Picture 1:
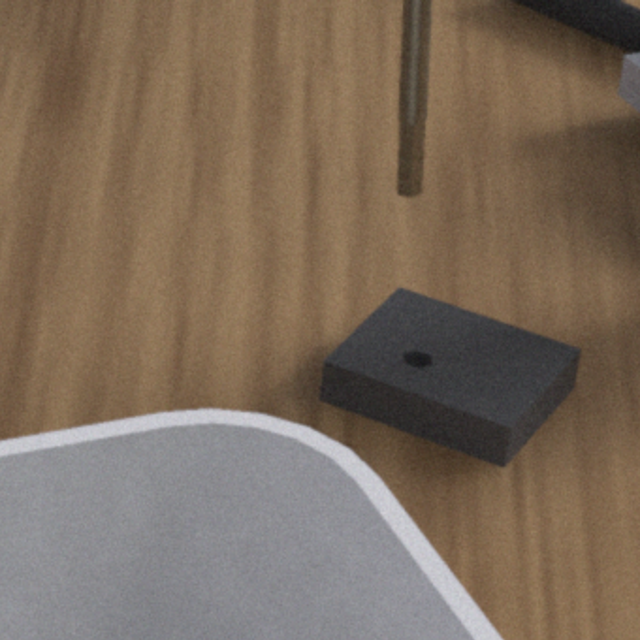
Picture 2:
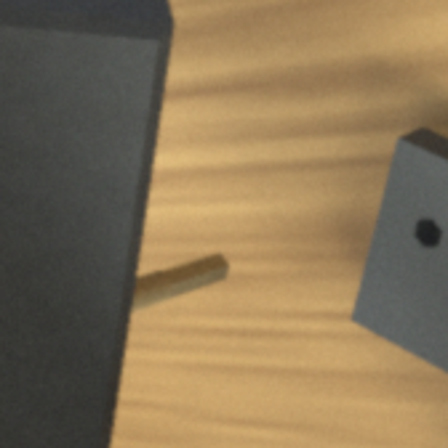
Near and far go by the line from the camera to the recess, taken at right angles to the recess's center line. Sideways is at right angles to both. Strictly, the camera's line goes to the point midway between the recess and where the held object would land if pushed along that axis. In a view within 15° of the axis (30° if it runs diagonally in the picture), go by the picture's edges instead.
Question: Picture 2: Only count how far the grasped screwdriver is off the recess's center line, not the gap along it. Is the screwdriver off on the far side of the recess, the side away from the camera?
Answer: Yes
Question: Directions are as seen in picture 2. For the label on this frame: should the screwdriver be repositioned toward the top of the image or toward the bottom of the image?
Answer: Bottom
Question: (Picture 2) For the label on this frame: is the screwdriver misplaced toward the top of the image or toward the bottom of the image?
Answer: Top
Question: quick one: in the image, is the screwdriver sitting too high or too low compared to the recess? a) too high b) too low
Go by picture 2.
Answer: a
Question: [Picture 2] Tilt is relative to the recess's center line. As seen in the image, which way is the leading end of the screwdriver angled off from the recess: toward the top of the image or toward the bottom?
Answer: bottom
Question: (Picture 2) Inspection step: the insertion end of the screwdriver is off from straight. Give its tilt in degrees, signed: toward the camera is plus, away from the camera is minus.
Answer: -3°
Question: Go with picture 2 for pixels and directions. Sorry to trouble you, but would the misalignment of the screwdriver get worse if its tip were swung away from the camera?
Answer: Yes
